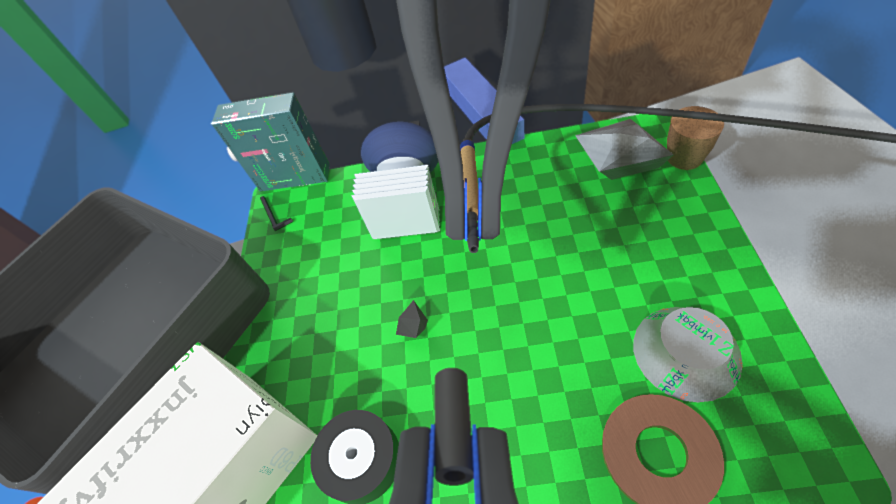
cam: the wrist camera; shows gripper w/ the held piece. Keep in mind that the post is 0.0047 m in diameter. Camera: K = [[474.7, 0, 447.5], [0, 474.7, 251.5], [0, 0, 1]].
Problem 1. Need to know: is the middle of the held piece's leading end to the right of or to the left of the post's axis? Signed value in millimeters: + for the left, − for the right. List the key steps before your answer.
Leading end at [451, 377], post at [473, 249]
Gap along the axis ≈ 59.8 mm
Pushed straight on, it lands at [451, 250]
Its miss has a component of 22.1 px to the left
Scale that way ≈ 2.68 px/mm
Offset = 22.1 / 2.68 = 8.2 mm
=> 8.2
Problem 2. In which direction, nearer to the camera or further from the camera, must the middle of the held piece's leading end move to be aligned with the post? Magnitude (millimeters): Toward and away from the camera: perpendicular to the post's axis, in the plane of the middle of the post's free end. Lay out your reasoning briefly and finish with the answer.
Leading end at [451, 377], post at [473, 249]
Gap along the axis ≈ 59.8 mm
Pushed straight on, it lands at [451, 250]
Its miss has a component of 0.2 px further from the camera
Scale that way ≈ 2.19 px/mm
Offset = 0.2 / 2.19 = 0.1 mm
=> 0.1 mm nearer
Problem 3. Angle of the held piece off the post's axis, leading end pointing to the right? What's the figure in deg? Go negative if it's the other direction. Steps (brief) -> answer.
Leading end at [451, 377]
20 mm back along its center line: [453, 446]
If it were straight, that would be at [450, 444]
The difference has a component of 2.7 px to the right
At about 4.21 px/mm, that's 2.7 / 4.21 = 0.6 mm
Its rear end leans asin(0.6 / 20) = 2° that way, so its leading end points to the left
=> -2
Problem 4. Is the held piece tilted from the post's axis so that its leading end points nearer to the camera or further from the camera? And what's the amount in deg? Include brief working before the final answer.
Leading end at [451, 377]
20 mm back along its center line: [453, 446]
If it were straight, that would be at [450, 444]
The difference has a component of 1.9 px further from the camera
At about 2.44 px/mm, that's 1.9 / 2.44 = 0.8 mm
Its rear end leans asin(0.8 / 20) = 2° that way, so its leading end points nearer to the camera
=> 2° nearer
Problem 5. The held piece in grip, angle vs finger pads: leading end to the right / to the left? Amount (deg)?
2° left
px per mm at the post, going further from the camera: 2.2
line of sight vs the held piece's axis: 52°
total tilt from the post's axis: 3°
